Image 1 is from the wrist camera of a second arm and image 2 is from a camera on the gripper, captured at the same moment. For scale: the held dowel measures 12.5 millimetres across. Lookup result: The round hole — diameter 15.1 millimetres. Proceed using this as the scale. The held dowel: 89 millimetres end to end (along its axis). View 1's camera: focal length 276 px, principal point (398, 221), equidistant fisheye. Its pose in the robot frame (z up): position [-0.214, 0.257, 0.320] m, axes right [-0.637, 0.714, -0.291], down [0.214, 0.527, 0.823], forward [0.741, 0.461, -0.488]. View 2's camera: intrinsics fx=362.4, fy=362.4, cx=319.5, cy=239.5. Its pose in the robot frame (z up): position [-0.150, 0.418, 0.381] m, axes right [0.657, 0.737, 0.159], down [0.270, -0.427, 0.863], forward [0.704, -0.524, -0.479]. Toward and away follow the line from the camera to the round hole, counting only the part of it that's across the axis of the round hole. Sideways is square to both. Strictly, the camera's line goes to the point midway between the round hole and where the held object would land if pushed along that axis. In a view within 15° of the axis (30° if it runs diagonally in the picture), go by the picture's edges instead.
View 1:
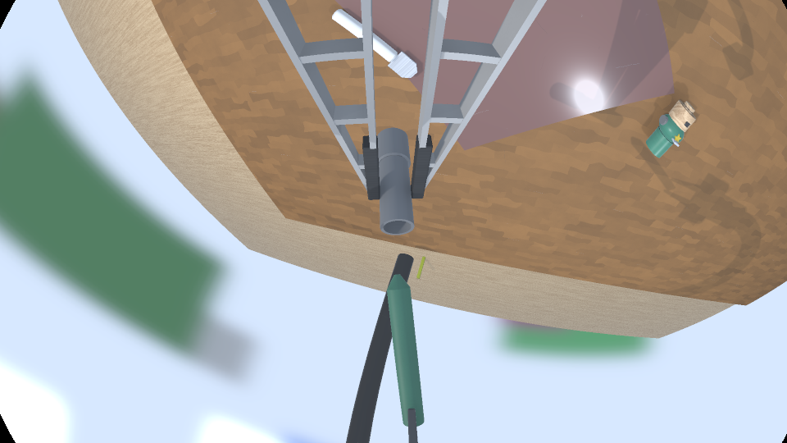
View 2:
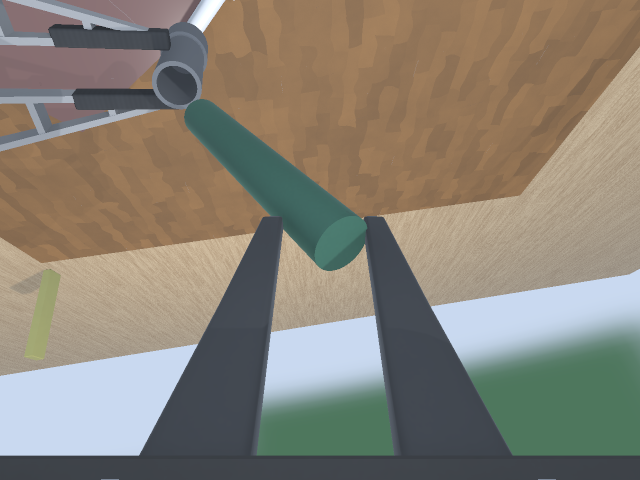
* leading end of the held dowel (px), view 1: (397, 274)
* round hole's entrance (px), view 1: (397, 227)
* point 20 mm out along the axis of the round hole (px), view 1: (399, 262)
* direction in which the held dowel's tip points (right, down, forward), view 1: [-0.11, -0.98, 0.15]
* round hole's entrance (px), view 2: (177, 86)
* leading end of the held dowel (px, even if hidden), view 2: (195, 111)
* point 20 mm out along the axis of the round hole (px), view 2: (173, 104)
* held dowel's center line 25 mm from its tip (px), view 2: (221, 134)
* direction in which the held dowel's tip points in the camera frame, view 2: [-0.54, -0.52, 0.66]
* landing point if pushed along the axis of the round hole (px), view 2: (198, 89)
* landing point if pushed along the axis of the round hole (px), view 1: (394, 234)

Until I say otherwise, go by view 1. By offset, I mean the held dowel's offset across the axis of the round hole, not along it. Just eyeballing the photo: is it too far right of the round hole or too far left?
It's too far left.

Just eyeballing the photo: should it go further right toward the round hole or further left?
It should go further right.

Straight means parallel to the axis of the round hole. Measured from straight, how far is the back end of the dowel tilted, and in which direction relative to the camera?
20°, away from the camera

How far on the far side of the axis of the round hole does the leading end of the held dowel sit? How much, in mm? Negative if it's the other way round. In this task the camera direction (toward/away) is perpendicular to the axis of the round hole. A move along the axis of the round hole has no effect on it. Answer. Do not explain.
7.8

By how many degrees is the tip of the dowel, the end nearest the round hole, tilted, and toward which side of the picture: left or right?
3° to the left

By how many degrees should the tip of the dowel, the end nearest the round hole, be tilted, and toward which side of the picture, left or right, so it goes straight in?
3° to the right

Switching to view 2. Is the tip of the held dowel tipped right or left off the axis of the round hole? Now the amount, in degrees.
18° left
